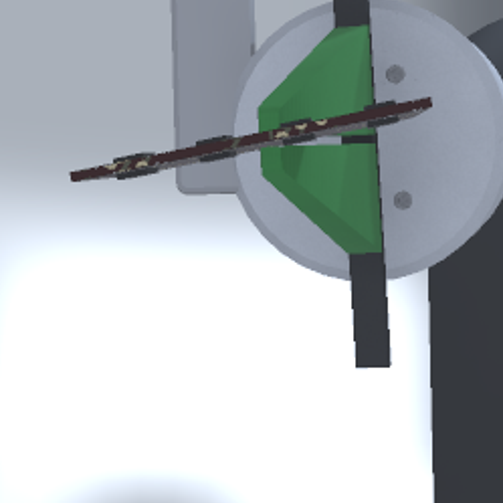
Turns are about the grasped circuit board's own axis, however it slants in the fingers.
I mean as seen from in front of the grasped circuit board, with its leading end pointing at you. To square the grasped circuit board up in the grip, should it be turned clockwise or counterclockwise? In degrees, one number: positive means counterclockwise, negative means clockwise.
-8.2
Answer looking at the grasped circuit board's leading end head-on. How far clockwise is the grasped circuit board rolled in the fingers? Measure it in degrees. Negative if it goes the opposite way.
-8.2
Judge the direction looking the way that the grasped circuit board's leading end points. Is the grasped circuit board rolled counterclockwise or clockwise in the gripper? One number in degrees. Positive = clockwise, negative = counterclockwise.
8.2
